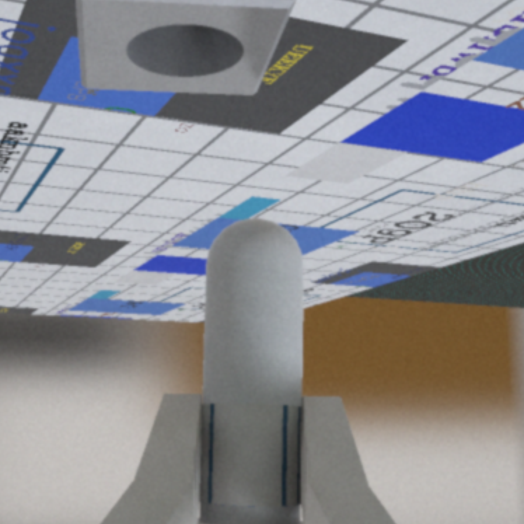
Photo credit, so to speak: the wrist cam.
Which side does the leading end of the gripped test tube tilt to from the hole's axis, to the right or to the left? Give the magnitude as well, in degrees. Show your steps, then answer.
Leading end at (255, 220)
50 mm back along its center line: (249, 503)
If it were straight, that would be at (259, 503)
The difference has a component of 9.6 px to the left
At about 5.81 px/mm, that's 9.6 / 5.81 = 1.7 mm
Its back end leans asin(1.7 / 50) = 2° that way, so its leading end points to the right
Answer: Right, 2 degrees
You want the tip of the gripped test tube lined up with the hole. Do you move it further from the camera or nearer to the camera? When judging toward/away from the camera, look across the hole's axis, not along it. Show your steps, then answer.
Leading end at (255, 220), hole at (185, 52)
Gap along the axis ≈ 26.5 mm
Pushed straight in, it lands at (253, 79)
Its miss has a component of 28.3 px further from the camera
Scale that way ≈ 2.44 px/mm
Offset = 28.3 / 2.44 = 11.6 mm
Answer: Nearer
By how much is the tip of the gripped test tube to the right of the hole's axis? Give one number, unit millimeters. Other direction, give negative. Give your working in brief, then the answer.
Leading end at (255, 220), hole at (185, 52)
Gap along the axis ≈ 26.5 mm
Pushed straight in, it lands at (253, 79)
Its miss has a component of 68.0 px to the right
Scale that way ≈ 5.65 px/mm
Offset = 68.0 / 5.65 = 12.0 mm
Answer: 12.0
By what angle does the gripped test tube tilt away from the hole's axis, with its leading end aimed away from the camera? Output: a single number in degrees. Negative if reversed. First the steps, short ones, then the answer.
If it were straight, the gripped test tube would be seen about 75° from end-on
It's seen about 76° from end-on
Its back end leans 76 - 75 = 1° further from the camera, so its leading end points nearer to the camera
Answer: -1
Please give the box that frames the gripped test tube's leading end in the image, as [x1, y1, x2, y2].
[245, 218, 265, 222]
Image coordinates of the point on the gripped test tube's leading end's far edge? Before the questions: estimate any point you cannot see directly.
(255, 222)
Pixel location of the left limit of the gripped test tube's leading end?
(245, 220)
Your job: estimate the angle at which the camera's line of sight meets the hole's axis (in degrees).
65 degrees
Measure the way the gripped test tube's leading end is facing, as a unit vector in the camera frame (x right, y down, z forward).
[0.03, -0.99, 0.12]
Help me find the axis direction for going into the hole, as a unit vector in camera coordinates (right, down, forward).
[-0.01, -0.99, 0.13]
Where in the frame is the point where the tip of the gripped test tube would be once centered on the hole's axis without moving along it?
(185, 203)
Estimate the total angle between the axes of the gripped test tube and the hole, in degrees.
2 degrees
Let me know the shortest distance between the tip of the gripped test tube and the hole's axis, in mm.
16.7 mm
